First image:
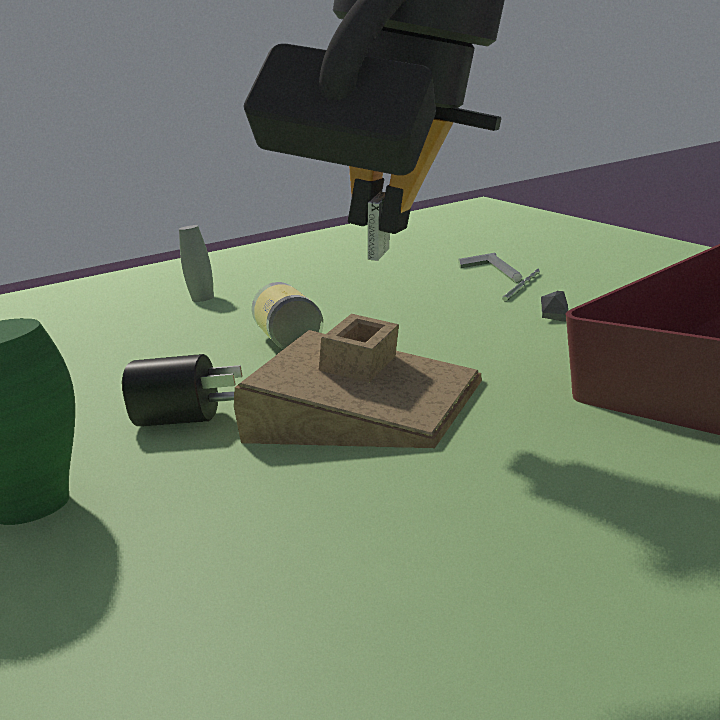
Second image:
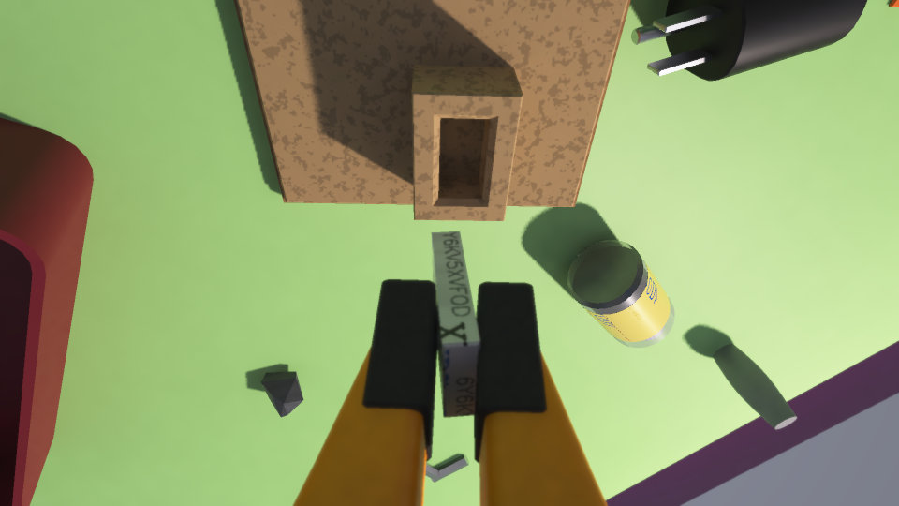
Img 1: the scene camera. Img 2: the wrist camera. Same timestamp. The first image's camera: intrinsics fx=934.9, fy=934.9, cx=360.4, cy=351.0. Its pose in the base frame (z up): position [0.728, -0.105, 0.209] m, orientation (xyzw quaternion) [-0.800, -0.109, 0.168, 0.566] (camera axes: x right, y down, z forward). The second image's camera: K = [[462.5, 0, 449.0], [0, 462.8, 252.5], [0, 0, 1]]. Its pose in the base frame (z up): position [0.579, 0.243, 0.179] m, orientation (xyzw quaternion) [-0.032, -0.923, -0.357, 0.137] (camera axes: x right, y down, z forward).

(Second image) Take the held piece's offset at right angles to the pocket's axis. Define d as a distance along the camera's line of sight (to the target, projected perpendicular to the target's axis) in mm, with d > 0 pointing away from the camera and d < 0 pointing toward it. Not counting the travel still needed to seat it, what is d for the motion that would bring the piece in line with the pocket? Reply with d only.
1.9

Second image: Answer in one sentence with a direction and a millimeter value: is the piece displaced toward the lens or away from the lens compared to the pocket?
It is displaced 1.9 mm toward the lens.

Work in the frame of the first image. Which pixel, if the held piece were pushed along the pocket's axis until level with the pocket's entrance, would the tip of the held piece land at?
(370,333)

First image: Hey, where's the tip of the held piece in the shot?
(378,254)

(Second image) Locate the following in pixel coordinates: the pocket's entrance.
(463,164)

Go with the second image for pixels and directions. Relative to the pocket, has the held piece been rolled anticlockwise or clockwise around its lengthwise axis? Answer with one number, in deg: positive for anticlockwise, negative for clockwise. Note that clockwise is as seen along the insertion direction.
2

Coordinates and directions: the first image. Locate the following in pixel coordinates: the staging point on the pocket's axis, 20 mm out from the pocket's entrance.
(364,293)

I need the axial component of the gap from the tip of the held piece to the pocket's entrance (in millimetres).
41.4 mm

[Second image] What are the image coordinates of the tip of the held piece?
(445,266)

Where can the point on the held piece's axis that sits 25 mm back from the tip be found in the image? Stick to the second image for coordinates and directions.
(458,364)

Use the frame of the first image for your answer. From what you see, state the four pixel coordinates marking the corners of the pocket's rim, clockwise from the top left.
(340,335), (358,320), (381,325), (364,341)

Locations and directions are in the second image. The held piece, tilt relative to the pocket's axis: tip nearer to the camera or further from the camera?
Further

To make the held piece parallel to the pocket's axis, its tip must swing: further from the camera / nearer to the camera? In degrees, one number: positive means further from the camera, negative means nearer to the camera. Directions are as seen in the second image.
-5

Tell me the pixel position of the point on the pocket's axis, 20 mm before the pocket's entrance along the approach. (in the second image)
(467,208)

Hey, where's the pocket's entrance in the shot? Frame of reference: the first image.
(361,330)

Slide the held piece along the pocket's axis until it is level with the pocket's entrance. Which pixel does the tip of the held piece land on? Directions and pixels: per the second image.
(442,159)

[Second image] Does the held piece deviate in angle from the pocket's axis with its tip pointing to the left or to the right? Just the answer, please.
Left

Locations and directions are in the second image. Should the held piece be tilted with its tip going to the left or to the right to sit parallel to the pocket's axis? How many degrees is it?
Right, 4°

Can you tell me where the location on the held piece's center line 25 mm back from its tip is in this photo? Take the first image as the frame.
(379,204)

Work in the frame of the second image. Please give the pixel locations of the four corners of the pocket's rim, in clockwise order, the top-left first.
(440,121), (491,122), (482,202), (438,201)
